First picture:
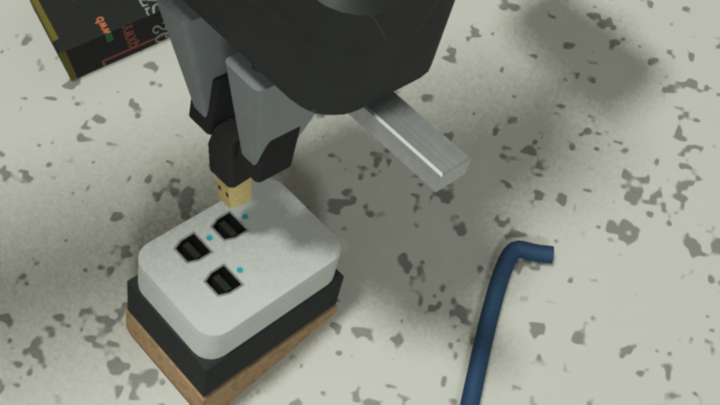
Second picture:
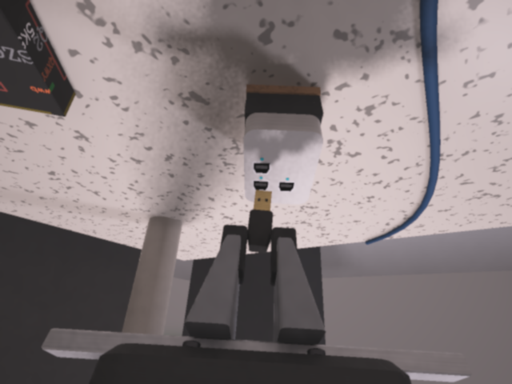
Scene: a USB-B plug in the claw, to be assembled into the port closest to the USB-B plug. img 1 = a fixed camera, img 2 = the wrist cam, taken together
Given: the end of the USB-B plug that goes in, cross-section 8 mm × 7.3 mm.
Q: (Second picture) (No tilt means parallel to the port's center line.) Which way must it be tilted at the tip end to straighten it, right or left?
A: left
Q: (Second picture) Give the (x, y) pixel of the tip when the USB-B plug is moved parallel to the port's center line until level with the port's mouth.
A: (264, 169)
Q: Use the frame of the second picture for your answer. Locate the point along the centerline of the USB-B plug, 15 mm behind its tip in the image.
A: (260, 220)
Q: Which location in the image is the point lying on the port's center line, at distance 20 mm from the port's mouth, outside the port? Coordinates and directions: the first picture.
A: (233, 187)
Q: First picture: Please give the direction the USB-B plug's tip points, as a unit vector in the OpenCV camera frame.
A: [-0.08, 0.61, 0.79]
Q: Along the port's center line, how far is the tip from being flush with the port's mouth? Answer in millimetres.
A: 18 mm
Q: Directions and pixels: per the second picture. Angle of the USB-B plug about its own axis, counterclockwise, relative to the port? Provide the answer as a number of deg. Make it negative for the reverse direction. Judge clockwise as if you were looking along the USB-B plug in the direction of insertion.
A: 0
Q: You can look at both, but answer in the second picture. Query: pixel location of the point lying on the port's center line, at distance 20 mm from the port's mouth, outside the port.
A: (260, 196)
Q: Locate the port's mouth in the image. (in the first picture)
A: (228, 227)
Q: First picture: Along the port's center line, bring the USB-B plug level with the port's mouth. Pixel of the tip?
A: (229, 231)
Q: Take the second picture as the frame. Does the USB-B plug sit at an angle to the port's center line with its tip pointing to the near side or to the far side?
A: near side
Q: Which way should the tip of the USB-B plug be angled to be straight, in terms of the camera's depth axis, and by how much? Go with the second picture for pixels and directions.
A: Away from the camera, 5°
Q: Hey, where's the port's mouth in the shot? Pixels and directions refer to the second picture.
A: (261, 168)
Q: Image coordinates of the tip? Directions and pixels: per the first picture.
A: (233, 196)
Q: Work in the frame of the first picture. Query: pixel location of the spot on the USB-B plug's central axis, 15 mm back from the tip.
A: (232, 164)
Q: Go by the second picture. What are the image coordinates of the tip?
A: (263, 194)
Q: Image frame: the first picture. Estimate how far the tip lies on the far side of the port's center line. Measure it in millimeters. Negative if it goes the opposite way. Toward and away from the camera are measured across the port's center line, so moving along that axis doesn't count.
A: -2
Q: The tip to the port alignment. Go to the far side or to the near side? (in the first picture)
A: far side
